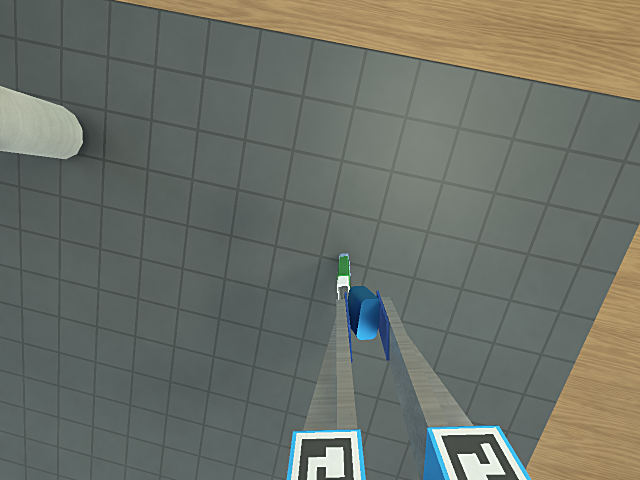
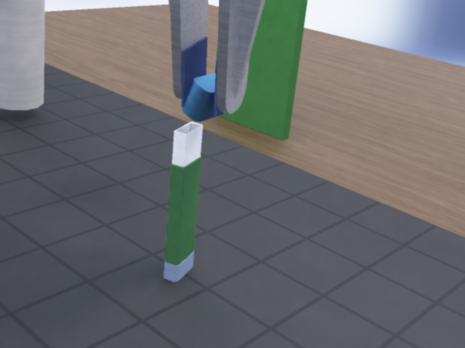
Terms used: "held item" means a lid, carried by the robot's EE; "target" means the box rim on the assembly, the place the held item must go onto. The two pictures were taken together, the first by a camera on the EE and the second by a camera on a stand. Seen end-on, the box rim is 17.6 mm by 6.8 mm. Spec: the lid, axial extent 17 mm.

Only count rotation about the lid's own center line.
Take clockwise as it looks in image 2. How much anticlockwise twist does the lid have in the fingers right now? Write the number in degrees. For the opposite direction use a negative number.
-11

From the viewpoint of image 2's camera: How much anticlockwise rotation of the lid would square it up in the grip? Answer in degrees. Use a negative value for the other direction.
11

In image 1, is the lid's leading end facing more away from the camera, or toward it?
Away
